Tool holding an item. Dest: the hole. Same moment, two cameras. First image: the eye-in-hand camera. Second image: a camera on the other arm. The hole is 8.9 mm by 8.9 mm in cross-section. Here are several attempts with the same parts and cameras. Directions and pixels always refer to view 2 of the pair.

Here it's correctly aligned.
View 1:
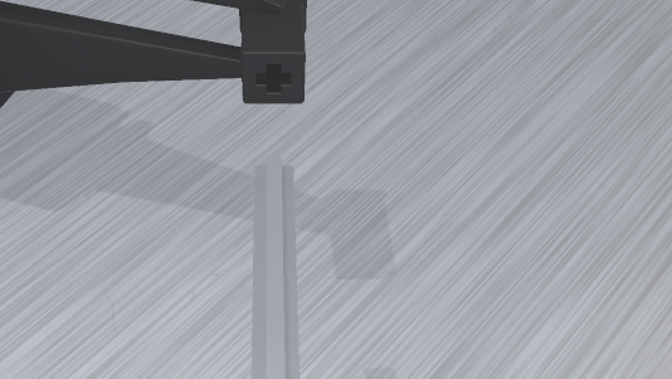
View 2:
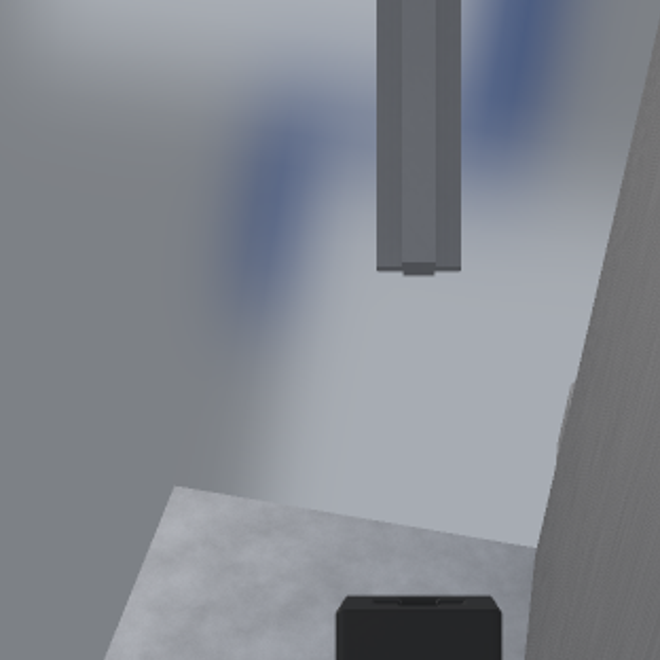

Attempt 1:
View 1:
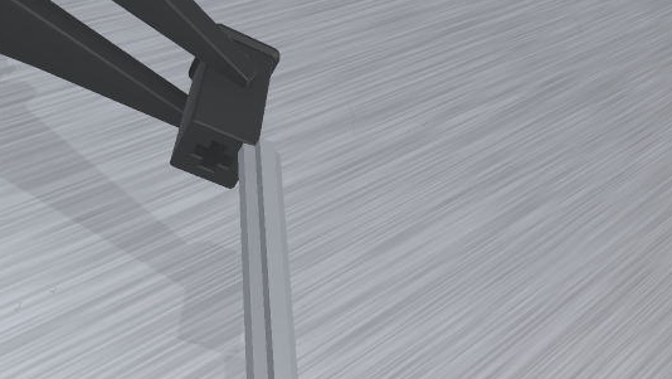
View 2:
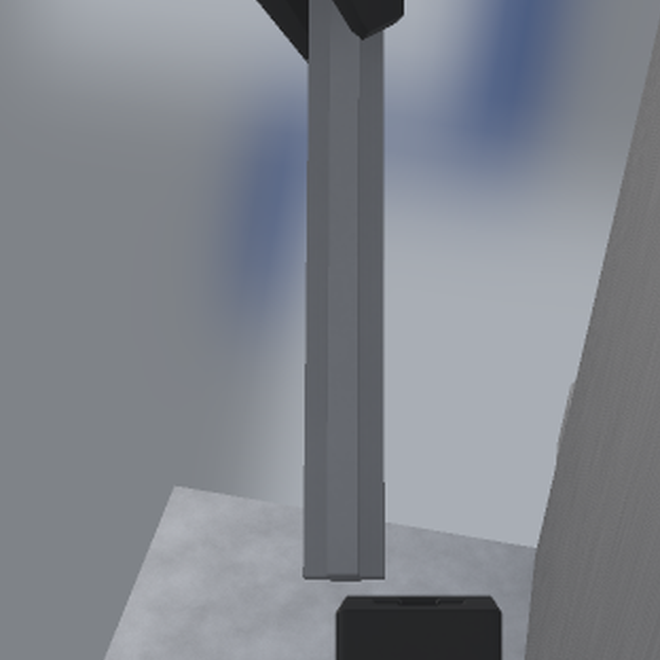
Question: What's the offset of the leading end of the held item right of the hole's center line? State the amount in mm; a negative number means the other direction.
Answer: -7.9
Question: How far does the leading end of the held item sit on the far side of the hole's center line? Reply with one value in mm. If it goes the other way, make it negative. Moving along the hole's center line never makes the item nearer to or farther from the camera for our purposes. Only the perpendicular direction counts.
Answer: 8.4
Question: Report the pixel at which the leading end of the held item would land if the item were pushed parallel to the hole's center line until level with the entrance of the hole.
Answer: (344, 594)
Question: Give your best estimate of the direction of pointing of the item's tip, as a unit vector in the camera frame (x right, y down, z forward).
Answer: [0.01, 0.98, -0.21]

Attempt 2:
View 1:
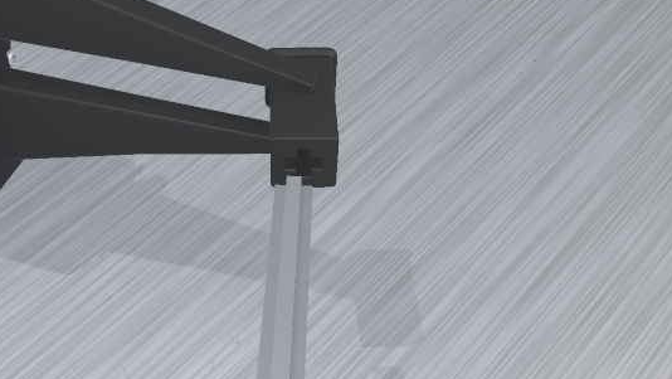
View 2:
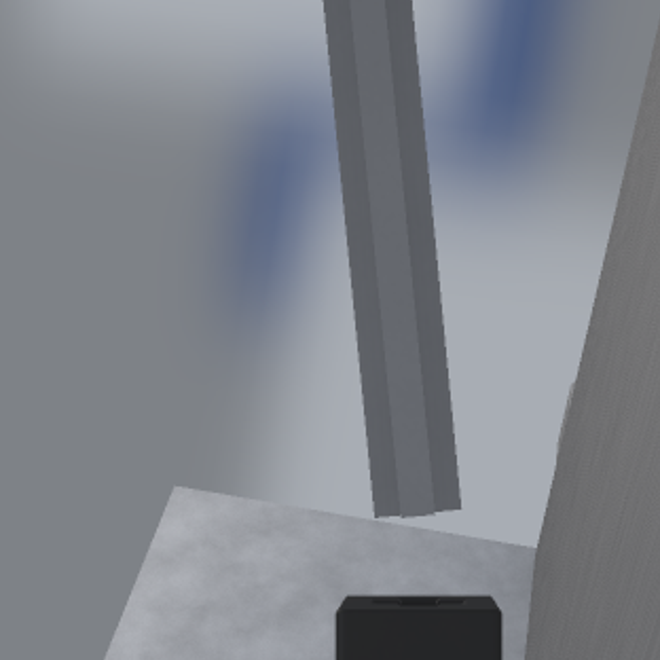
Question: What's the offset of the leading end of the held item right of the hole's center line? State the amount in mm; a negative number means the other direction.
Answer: -0.1
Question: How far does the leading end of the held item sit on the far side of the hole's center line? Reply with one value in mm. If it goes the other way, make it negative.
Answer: -2.7
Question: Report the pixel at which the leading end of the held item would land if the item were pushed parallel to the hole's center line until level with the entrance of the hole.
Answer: (418, 604)
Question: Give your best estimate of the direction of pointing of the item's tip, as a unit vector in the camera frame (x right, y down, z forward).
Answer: [0.10, 0.99, 0.03]

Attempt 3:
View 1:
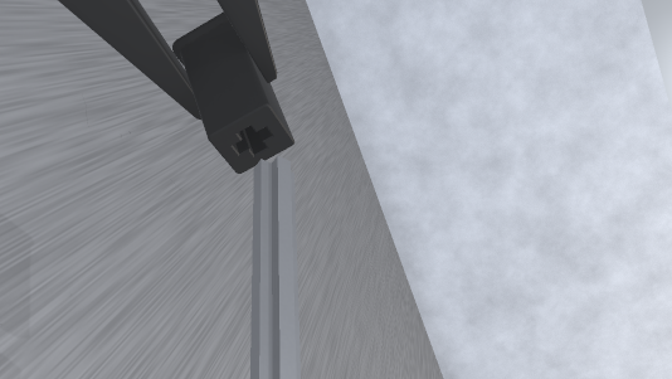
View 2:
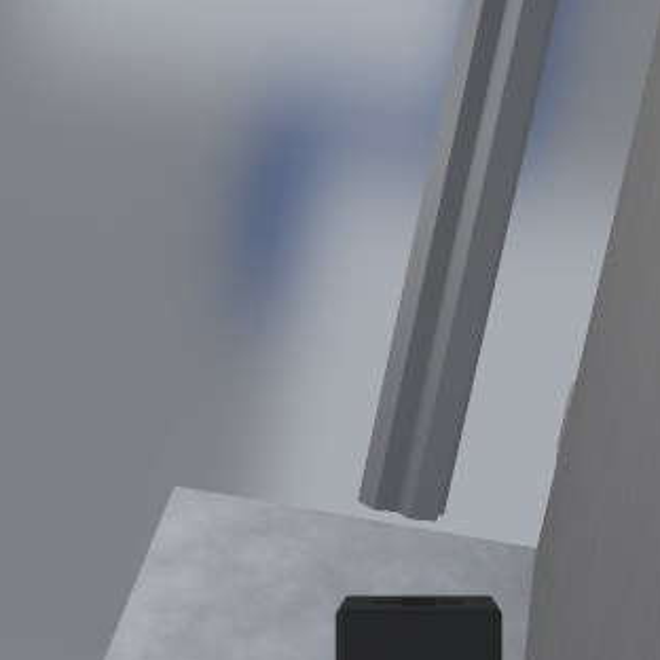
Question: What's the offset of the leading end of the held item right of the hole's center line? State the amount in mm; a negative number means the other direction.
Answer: -1.8
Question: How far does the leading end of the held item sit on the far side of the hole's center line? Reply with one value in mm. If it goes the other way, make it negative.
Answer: 1.9
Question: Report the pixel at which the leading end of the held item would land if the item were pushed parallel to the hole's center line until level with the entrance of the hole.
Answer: (400, 600)
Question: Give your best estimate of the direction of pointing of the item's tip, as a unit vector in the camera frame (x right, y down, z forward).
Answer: [-0.21, 0.97, 0.14]

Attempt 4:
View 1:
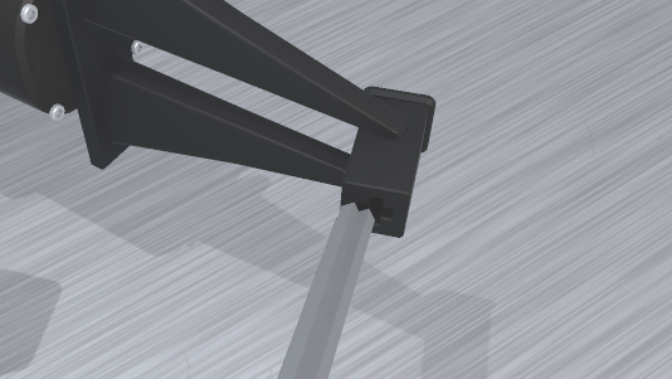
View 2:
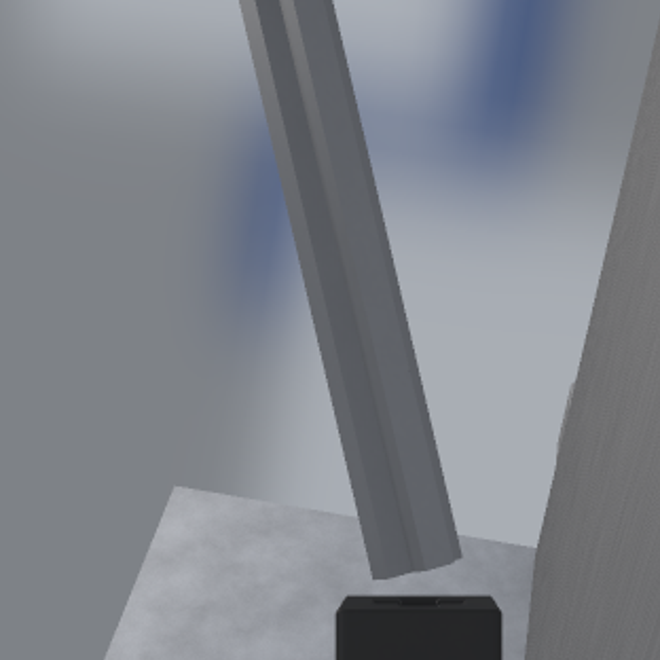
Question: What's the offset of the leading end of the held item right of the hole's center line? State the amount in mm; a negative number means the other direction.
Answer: -0.1
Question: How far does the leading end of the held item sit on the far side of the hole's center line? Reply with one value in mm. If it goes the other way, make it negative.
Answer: -3.7
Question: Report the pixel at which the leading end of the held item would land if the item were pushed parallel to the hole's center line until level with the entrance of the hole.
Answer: (418, 605)
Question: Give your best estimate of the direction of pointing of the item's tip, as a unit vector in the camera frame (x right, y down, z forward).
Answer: [0.23, 0.97, -0.02]

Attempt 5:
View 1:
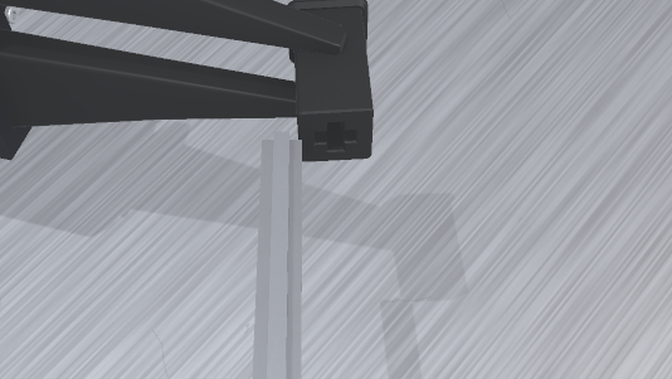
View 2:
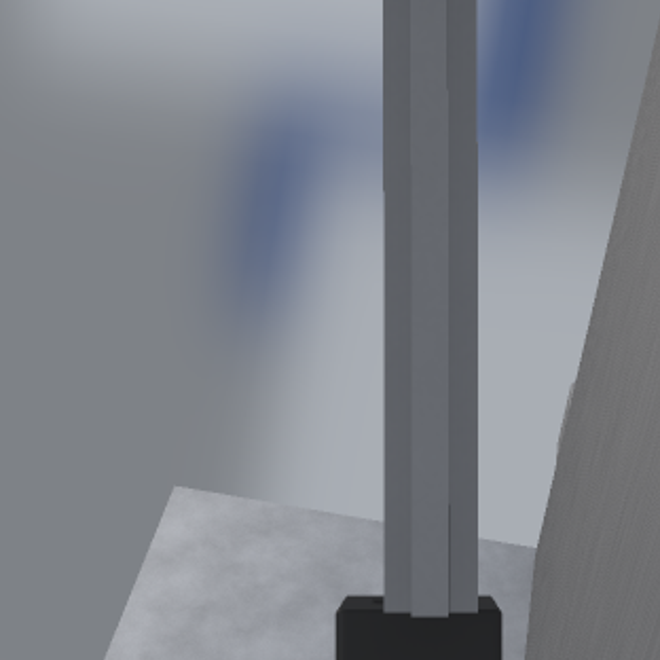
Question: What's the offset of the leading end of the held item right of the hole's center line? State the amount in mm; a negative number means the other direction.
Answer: 1.2
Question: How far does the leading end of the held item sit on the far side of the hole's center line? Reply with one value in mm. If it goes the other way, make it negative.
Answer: -11.7
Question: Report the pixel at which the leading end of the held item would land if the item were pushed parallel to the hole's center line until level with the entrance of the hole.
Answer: (431, 613)
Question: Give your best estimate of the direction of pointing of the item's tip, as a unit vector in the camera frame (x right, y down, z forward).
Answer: [0.00, 1.00, 0.00]
